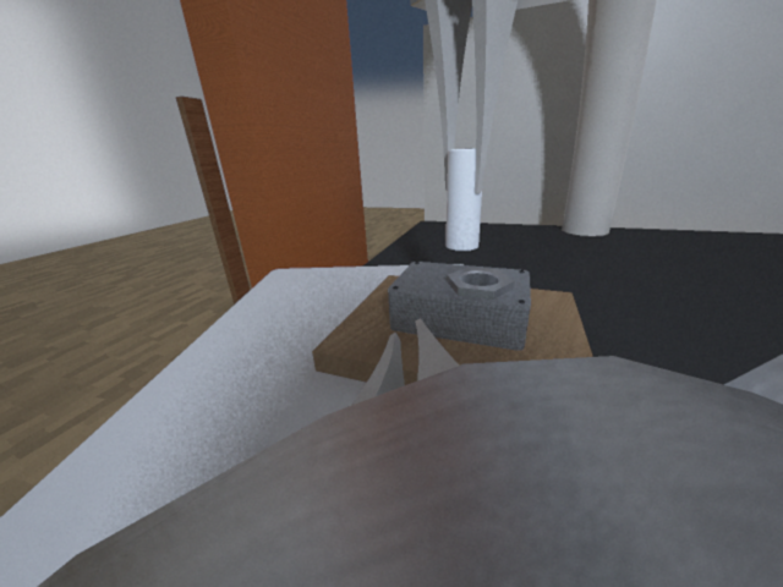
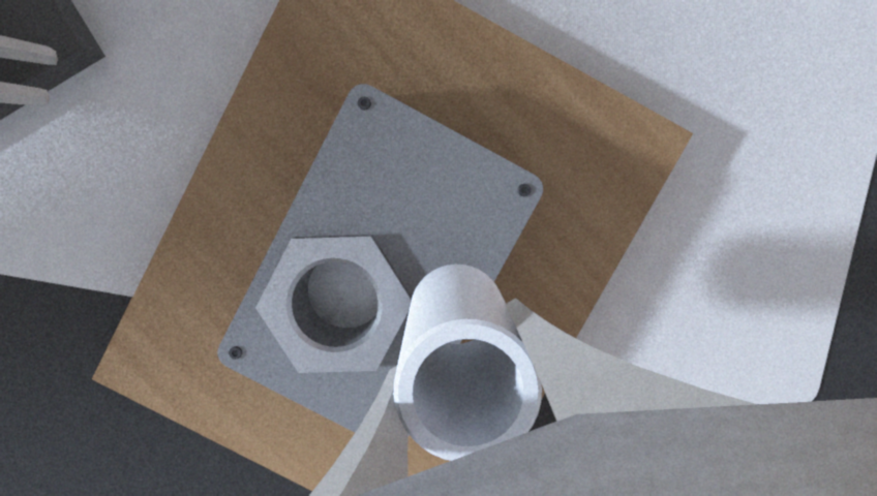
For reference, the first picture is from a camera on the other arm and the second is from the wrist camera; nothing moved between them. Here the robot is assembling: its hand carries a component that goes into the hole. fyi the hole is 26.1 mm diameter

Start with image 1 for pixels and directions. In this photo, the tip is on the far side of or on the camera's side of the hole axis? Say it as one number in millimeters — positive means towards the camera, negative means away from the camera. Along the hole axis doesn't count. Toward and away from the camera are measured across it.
-33.3
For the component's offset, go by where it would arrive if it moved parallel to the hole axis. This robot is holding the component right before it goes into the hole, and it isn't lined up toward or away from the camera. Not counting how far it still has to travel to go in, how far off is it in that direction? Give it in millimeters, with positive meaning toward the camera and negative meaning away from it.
-33.3 mm
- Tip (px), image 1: (461, 245)
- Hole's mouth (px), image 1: (479, 277)
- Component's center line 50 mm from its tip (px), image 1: (464, 180)
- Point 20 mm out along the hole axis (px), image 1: (481, 251)
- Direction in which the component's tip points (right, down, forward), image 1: [0.04, 0.91, 0.41]
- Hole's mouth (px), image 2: (334, 305)
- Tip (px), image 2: (456, 310)
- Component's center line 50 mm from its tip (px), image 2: (463, 359)
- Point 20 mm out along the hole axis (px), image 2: (322, 319)
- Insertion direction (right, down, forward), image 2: [0.00, -0.11, 0.99]
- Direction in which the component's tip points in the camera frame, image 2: [0.00, -0.11, 0.99]
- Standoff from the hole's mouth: 13.8 mm
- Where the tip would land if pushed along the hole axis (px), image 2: (455, 300)
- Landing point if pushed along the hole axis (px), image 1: (461, 261)
